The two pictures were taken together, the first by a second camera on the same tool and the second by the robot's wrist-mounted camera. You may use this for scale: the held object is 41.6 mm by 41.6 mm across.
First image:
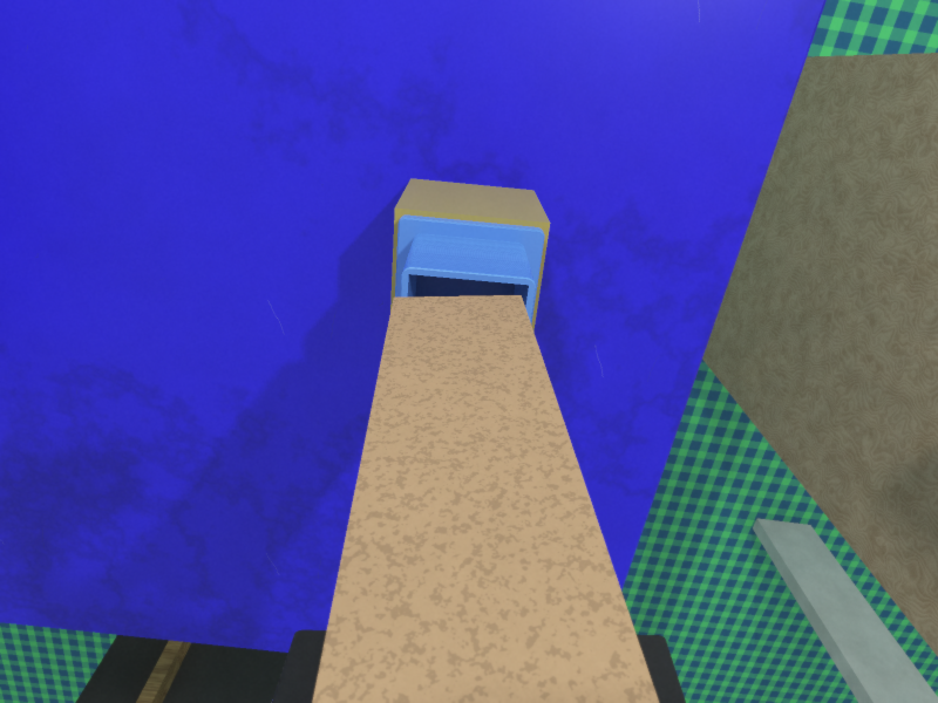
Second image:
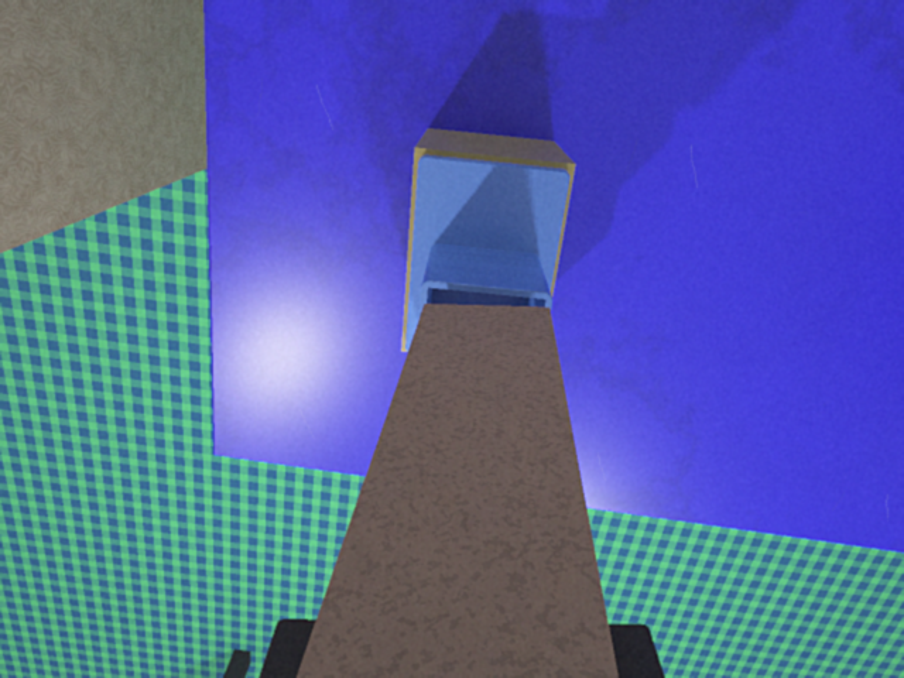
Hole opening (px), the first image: (463, 334)
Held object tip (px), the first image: (458, 353)
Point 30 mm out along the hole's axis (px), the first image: (462, 372)
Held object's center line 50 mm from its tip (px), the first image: (463, 435)
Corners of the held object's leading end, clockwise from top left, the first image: (393, 297), (521, 295), (517, 404), (400, 407)
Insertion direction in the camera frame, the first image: [0.00, -0.42, 0.91]
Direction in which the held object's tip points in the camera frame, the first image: [-0.04, -0.43, 0.90]
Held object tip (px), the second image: (485, 361)
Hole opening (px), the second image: (480, 346)
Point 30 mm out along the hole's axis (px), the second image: (480, 386)
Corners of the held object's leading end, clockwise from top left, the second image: (424, 303), (550, 307), (542, 416), (426, 411)
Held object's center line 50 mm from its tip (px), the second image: (479, 443)
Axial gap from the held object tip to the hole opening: 14.0 mm
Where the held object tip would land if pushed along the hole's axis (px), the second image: (484, 344)
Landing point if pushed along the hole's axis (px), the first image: (459, 337)

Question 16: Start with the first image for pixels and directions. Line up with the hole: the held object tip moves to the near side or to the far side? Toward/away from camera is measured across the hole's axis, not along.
Near side

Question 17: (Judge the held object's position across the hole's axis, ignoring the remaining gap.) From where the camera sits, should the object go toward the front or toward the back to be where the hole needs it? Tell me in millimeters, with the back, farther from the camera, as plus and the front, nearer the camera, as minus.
-0.9 mm

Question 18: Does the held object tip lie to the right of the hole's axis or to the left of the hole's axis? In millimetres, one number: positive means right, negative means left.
-1.6

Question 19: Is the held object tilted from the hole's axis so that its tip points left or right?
Left

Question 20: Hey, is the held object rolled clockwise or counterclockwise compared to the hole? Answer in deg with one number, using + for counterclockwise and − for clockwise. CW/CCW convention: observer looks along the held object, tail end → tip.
6

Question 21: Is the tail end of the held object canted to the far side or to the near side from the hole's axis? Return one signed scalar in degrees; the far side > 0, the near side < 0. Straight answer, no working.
0

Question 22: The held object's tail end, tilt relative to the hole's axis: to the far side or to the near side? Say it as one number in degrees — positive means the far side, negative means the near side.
0
